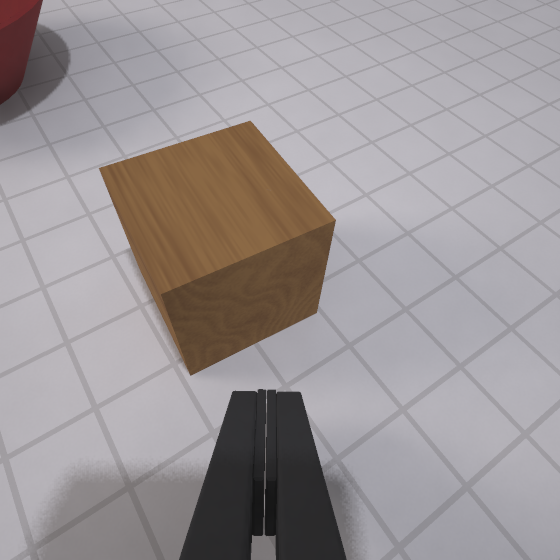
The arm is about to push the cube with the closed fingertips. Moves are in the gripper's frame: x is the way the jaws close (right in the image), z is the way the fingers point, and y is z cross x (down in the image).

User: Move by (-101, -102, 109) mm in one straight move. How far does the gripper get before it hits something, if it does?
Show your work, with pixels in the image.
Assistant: Path of the gripper's tip: (266, 412) to (33, 43)
Height above the table: 12 mm to 29 mm
After 18 mm, a finger hits the cube at (199, 335).
Answer: About 18 mm

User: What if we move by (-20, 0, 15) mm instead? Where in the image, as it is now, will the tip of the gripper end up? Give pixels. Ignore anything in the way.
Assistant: (198, 379)
